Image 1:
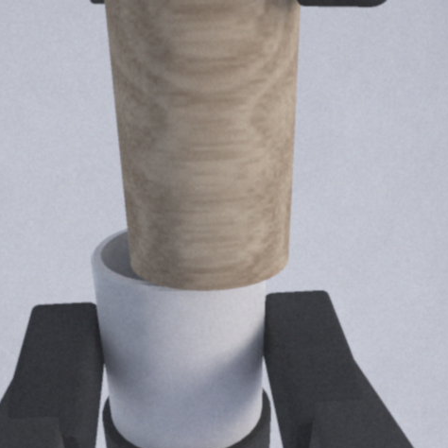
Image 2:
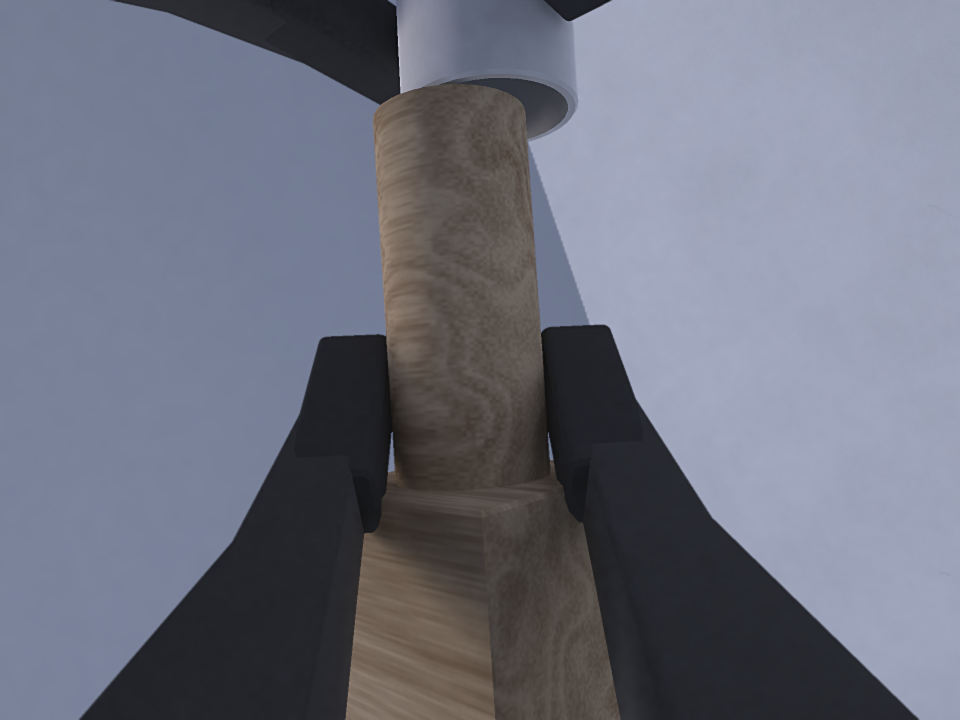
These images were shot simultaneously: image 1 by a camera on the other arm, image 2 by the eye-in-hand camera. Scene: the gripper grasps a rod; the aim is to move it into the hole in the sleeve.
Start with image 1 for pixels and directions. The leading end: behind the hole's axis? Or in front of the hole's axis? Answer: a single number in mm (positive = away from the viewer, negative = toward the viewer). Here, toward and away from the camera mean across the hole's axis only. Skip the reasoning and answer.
-3.6

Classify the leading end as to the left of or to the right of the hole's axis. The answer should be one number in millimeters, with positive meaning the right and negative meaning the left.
3.9

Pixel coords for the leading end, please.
(209, 256)

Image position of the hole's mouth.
(178, 248)

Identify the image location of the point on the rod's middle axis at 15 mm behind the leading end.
(205, 132)

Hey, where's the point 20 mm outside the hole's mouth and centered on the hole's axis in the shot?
(169, 85)

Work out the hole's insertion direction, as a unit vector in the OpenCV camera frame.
[0.03, 0.85, 0.52]

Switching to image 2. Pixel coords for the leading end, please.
(449, 119)

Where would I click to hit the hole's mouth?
(490, 116)

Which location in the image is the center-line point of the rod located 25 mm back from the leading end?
(462, 310)

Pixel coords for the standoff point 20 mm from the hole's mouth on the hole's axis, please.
(498, 267)

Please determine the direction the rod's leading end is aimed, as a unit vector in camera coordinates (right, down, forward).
[-0.07, -1.00, 0.03]

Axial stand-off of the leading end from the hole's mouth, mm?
0.3 mm

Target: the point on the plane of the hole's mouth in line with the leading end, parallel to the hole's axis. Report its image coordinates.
(449, 117)

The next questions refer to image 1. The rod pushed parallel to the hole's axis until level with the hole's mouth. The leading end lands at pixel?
(209, 258)
